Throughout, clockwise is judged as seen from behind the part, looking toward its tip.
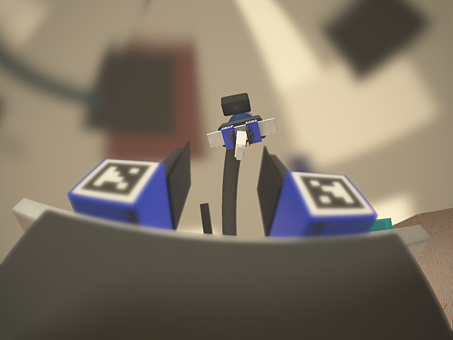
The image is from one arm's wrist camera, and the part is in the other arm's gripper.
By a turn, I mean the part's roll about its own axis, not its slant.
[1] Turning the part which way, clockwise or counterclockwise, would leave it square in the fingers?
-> Clockwise
